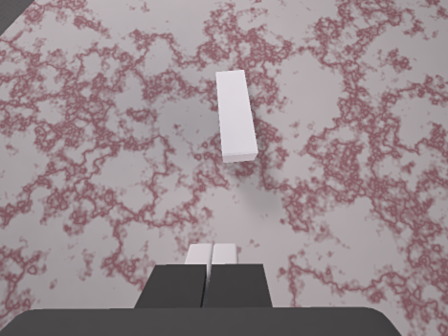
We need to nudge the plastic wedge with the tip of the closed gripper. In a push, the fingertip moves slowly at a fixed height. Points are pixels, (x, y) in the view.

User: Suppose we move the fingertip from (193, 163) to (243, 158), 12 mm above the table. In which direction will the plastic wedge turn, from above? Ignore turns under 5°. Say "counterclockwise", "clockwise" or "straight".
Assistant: counterclockwise
